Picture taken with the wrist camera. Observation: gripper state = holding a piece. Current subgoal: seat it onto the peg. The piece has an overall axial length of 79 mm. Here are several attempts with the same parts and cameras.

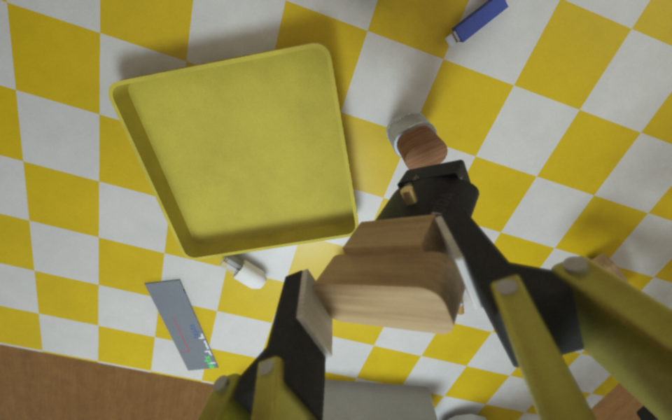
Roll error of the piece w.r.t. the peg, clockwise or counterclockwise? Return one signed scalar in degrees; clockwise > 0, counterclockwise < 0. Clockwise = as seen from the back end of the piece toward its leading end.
2

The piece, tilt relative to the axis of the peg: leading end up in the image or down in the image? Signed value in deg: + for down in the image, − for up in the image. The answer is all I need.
-10

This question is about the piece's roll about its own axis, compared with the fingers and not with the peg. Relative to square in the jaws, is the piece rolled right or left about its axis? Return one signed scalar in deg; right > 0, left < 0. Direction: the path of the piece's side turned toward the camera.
1

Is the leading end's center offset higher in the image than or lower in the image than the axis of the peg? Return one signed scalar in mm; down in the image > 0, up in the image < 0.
3.7
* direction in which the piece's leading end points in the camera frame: [0.47, -0.57, 0.68]

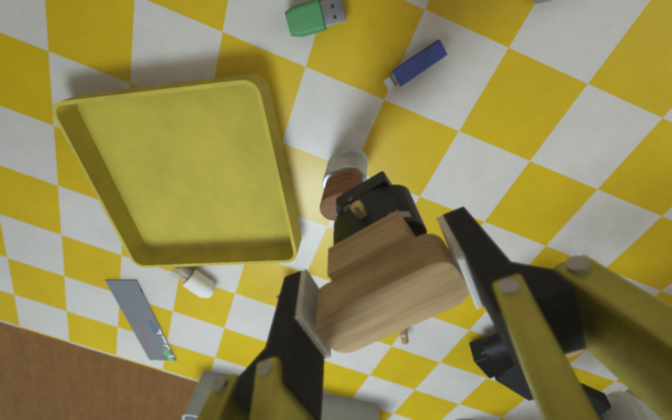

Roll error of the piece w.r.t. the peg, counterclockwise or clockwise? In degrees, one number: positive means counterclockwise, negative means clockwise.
8

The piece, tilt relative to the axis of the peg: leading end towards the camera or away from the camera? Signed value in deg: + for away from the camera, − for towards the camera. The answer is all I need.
3

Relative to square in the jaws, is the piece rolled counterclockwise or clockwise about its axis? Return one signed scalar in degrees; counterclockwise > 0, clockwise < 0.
8

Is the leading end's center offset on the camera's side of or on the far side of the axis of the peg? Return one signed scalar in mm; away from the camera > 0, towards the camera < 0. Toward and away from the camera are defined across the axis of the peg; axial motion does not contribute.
-8.2
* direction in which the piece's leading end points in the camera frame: [0.00, -0.48, 0.88]
